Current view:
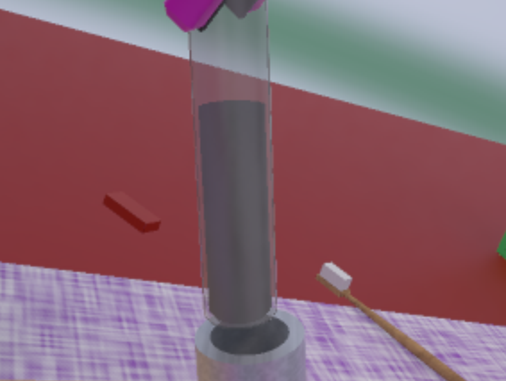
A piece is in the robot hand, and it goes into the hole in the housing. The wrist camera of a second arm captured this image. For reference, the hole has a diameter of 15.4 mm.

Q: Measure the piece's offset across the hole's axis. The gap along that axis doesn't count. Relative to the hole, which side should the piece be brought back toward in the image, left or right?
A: Right

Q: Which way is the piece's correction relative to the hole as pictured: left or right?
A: Right

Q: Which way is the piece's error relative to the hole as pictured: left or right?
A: Left

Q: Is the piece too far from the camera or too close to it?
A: Too far from the camera, by 3.7 mm.

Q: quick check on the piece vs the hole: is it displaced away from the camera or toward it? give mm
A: away from the camera, 3.7 mm

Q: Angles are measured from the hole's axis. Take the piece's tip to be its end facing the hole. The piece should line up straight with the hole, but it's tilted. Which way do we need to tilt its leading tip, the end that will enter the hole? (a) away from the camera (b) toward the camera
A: a

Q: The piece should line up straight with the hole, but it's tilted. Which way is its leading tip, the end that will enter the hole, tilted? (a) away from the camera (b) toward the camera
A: b

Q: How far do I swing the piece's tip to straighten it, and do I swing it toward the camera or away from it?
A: 2°, away from the camera
